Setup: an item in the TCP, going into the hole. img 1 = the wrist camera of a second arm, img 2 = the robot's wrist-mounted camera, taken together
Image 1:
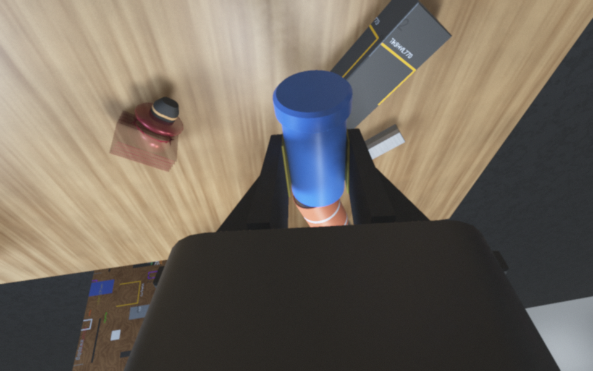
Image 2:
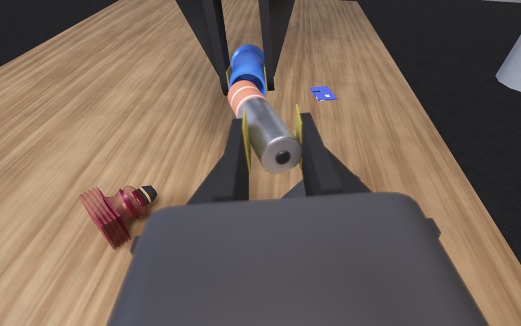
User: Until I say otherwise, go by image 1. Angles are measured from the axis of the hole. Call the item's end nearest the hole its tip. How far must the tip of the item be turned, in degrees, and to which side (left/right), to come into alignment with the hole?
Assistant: 17 degrees, right
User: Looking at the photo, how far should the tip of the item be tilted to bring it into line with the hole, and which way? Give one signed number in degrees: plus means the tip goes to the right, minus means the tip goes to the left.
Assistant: 17°
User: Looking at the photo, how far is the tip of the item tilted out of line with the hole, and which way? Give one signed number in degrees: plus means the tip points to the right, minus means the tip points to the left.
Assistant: -17°
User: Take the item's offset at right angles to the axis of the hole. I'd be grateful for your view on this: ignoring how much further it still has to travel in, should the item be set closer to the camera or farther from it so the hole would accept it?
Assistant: closer
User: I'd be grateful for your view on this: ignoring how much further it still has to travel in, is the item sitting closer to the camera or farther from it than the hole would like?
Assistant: farther
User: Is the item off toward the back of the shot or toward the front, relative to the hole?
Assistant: Toward the back
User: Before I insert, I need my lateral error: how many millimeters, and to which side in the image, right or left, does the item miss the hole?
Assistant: 3 mm, left
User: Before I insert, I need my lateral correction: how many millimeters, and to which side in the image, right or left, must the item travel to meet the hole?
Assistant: 3 mm, right
